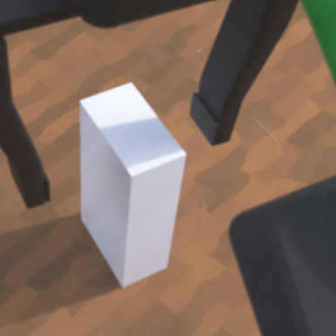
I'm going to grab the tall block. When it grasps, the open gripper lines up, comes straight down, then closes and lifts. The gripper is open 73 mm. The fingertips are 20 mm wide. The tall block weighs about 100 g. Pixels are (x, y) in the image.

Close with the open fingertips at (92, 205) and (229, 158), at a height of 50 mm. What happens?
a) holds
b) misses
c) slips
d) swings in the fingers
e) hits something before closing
a
